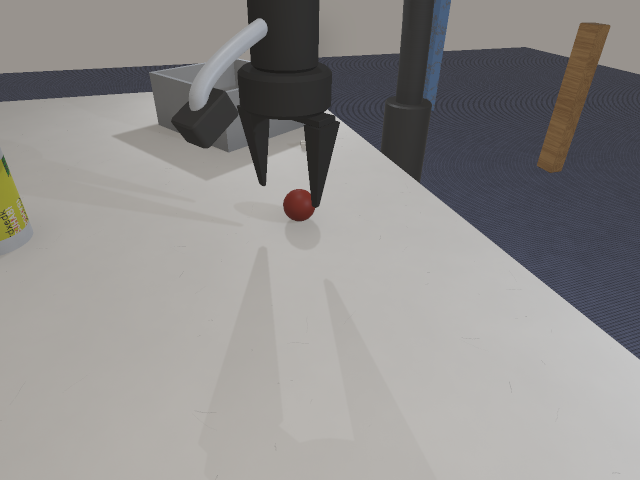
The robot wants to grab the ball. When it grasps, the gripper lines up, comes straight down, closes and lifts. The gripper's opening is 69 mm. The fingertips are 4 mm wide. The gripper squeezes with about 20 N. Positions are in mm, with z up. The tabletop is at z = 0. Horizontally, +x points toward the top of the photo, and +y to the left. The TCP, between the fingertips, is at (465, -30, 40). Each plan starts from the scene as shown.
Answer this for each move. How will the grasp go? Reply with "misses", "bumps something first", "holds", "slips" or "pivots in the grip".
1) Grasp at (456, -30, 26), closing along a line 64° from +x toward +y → misses
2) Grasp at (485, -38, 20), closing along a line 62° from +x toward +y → holds
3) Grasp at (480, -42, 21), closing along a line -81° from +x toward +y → holds
